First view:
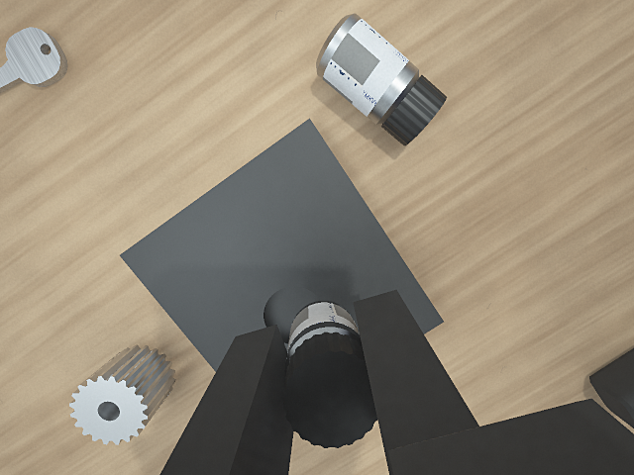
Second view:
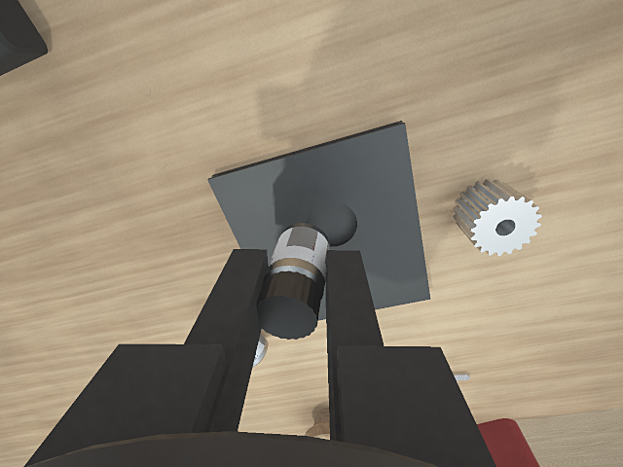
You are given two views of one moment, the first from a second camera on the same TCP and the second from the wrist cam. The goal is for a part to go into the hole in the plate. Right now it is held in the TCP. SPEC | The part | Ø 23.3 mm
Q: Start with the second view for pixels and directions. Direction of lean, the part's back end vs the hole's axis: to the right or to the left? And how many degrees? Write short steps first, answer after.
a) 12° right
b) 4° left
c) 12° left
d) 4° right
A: Leading end at x=305, y=242
30 mm back along its center line: x=293, y=288
If it were straight, that would be at x=299, y=282
The difference has a component of 5.8 px to the left
At about 2.66 px/mm, that's 5.8 / 2.66 = 2.2 mm
Its back end leans asin(2.2 / 30) = 4° that way, so its leading end points to the right
Answer: b

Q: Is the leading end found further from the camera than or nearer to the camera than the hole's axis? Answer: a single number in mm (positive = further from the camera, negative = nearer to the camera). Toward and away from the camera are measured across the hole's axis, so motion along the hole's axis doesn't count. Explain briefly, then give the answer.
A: The second view: leading end at x=305, y=242, hole at x=331, y=224
The first view: leading end at x=322, y=330, hole at x=294, y=315
Let g be the gap along the axis, d the offset away from the second view's camera, and s the offset to the right in the second view
s ≈ -12.4 mm
In the second view it looks 7.8 mm out along the axis: 0.45 g + 0.89 d + 0.08 s = 7.8
In the first view it looks 3.3 mm out along the axis: 0.4 g - 0.82 d + 0.41 s = 3.3
Solving: g = 20.2 mm, d = -0.4 mm
Answer: -0.4

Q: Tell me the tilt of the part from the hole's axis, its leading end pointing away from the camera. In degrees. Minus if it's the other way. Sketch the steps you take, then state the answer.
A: Leading end at x=305, y=242
30 mm back along its center line: x=293, y=288
If it were straight, that would be at x=299, y=282
The difference has a component of 6.6 px further from the camera
At about 2.11 px/mm, that's 6.6 / 2.11 = 3.1 mm
Its back end leans asin(3.1 / 30) = 6° that way, so its leading end points nearer to the camera
Answer: -6

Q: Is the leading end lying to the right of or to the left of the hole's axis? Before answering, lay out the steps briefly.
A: Leading end at x=305, y=242, hole at x=331, y=224
Gap along the axis ≈ 20.1 mm
Pushed straight in, it lands at x=307, y=222
Its miss has a component of 23.8 px to the left
Scale that way ≈ 1.93 px/mm
Offset = 23.8 / 1.93 = 12.3 mm
Answer: left
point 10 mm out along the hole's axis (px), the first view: x=292, y=326
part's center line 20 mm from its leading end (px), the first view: x=326, y=353
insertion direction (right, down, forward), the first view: [-0.02, -0.16, 0.99]
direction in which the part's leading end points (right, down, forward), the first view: [-0.06, -0.05, 1.00]
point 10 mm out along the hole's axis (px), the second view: x=331, y=234
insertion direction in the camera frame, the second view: [0.03, -0.48, 0.88]
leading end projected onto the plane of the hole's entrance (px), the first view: x=322, y=309
